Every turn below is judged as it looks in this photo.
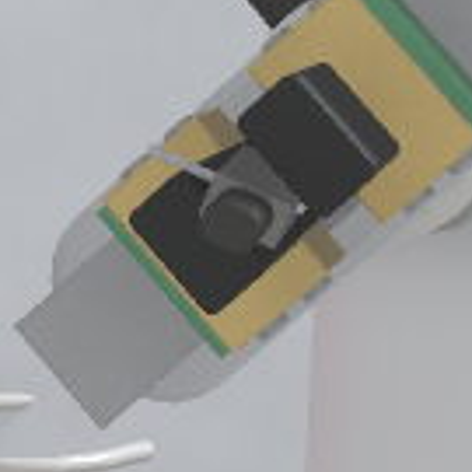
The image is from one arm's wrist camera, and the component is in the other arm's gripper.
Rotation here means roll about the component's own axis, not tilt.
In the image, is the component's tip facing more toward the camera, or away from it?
toward
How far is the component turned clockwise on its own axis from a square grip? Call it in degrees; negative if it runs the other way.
-25
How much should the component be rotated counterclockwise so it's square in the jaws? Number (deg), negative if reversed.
-25
